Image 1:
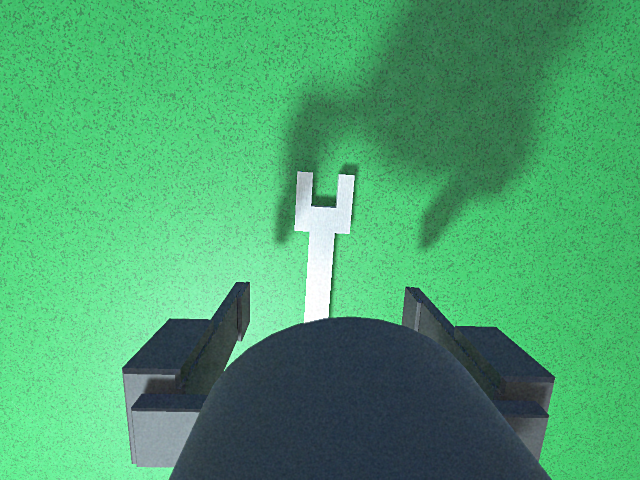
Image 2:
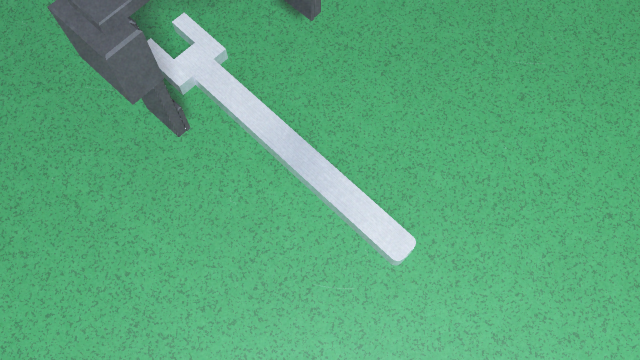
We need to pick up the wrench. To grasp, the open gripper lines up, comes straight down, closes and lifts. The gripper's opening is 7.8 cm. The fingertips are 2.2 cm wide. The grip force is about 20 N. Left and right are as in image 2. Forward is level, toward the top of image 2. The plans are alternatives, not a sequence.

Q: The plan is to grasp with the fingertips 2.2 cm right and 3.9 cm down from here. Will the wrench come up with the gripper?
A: Yes.

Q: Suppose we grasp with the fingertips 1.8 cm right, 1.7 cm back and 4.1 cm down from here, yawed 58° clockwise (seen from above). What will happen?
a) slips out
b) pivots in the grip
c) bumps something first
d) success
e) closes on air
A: d

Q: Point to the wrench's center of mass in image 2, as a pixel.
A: (264, 126)
